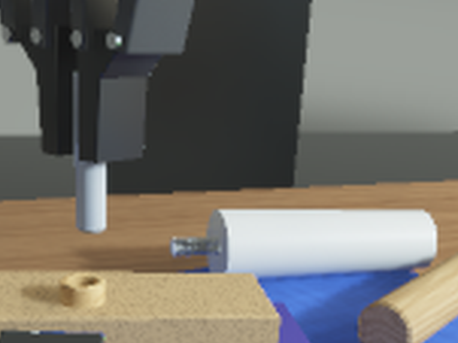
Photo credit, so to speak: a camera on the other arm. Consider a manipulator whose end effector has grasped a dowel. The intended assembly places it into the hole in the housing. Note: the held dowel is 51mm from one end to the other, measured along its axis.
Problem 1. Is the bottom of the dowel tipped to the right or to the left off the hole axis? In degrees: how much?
Right, 2.8 deg
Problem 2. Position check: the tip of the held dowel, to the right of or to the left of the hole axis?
Right
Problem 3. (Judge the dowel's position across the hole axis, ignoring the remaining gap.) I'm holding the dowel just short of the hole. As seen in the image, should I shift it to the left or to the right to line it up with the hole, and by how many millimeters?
To the left, 2.1 mm
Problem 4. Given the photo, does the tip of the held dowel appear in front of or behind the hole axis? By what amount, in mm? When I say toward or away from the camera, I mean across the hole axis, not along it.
Hard to tell from this view: probably between 0.0 mm and 12.0 mm behind. I'd look again from closer, or from another side.
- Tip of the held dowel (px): (91, 231)
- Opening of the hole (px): (82, 280)
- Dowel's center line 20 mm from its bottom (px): (90, 168)
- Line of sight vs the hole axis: 69.7 deg
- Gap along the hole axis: 15.6 mm
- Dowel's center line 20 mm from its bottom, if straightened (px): (93, 169)
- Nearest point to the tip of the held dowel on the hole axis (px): (84, 233)
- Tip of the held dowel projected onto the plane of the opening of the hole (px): (89, 278)
